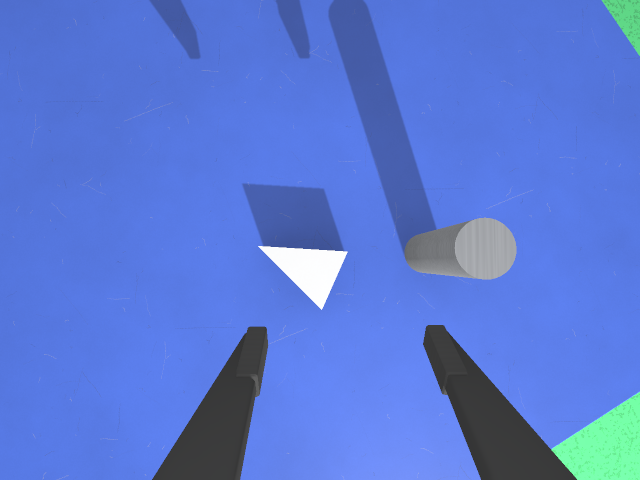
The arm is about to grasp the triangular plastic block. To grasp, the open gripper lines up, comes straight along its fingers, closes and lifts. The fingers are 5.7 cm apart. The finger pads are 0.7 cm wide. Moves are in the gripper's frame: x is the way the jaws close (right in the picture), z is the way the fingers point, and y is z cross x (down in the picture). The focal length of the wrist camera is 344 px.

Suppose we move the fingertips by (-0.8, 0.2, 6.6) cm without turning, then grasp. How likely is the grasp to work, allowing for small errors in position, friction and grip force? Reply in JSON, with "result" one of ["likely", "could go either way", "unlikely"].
{"result": "unlikely"}
